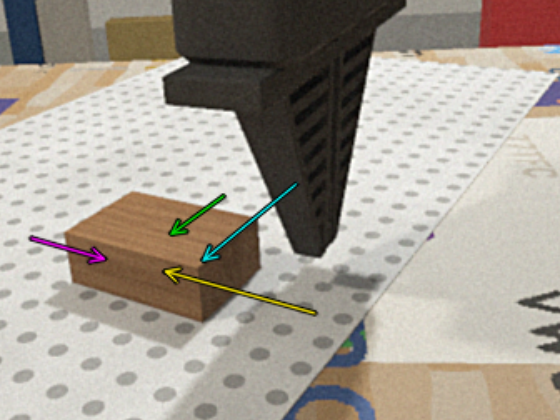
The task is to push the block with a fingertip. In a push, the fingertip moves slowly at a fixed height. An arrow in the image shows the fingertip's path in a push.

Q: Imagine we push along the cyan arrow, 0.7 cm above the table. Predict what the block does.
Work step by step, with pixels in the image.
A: The push goes from [296, 184] to [203, 259].
In the image, it goes mostly left.
The center of mass is at [164, 250].
The push's line passes below the center of mass.
Pushing left, below the center of mass, turns it clockwise.
Answer: It slides, and turns clockwise by about 40° (seen from above).
